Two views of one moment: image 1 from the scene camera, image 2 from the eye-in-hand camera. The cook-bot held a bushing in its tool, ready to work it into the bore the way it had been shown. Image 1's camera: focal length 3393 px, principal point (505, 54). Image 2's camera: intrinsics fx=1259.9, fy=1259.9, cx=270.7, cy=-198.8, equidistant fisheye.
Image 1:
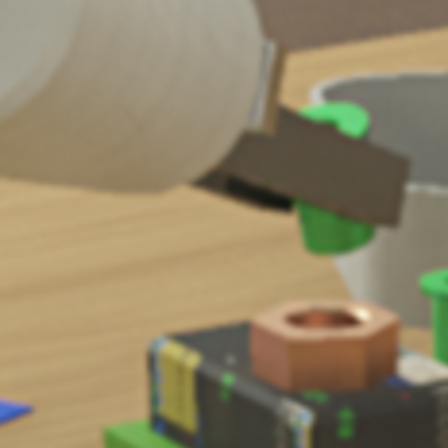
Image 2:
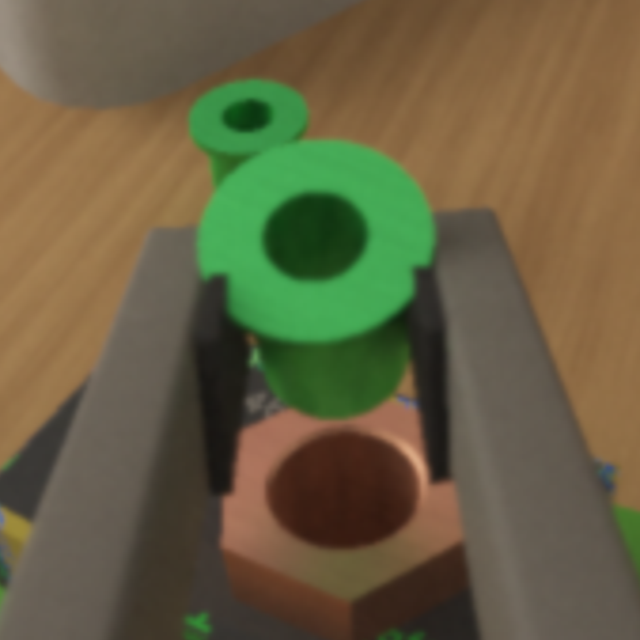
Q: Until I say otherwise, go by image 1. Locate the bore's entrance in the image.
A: (325, 318)
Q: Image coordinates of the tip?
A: (339, 238)
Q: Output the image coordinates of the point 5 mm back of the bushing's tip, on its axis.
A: (335, 217)
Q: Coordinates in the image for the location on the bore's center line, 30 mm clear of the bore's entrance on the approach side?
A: (324, 176)
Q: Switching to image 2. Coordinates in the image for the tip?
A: (335, 354)
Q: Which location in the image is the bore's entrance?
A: (345, 485)
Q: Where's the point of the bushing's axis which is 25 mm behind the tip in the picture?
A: (315, 240)
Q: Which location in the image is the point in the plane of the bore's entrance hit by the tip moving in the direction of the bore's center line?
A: (342, 441)
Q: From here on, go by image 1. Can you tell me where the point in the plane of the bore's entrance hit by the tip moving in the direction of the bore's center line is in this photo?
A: (340, 310)
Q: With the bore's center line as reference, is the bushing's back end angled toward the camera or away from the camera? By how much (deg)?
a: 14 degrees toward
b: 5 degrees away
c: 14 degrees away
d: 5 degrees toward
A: a
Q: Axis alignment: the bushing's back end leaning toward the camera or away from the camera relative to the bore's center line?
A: Toward
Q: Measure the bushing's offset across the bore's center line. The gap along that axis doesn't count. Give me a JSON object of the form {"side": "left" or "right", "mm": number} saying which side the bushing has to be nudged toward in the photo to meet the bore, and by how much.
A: {"side": "left", "mm": 3}
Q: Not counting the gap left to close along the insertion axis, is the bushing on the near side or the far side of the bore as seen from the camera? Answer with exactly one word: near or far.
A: far
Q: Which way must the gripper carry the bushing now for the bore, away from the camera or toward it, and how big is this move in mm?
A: Toward the camera, 6 mm.
